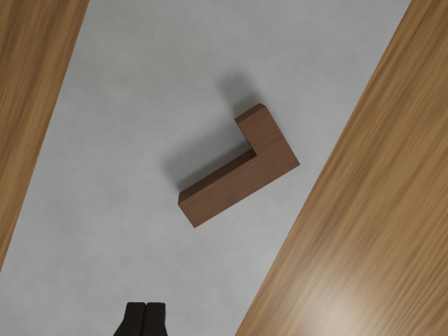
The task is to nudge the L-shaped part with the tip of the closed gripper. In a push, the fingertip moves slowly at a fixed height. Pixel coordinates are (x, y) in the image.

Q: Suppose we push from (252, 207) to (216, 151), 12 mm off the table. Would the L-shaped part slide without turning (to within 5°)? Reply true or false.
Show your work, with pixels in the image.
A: In the image, it goes mostly up.
The center of mass is at (241, 168).
The push's line passes left of the center of mass.
Pushing up, left of the center of mass, turns it clockwise.
Answer: false
